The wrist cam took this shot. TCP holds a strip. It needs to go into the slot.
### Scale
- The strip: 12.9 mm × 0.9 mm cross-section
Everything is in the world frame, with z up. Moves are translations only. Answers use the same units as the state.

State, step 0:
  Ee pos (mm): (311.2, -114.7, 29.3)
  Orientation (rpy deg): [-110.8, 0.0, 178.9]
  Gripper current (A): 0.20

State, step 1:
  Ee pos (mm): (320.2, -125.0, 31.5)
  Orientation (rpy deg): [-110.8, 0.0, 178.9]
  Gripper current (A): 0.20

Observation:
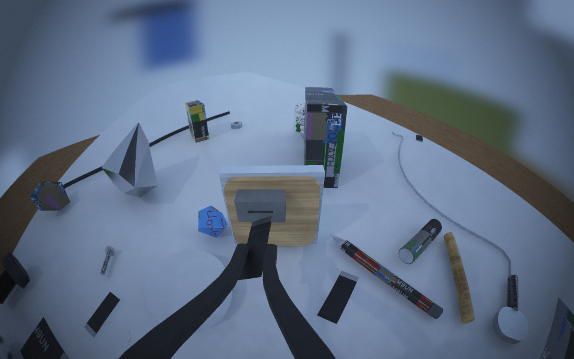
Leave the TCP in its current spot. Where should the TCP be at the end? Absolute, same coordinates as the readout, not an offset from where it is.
(320.2, -125.0, 31.5)
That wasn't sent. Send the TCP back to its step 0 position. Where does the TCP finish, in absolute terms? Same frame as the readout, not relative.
(311.2, -114.7, 29.3)
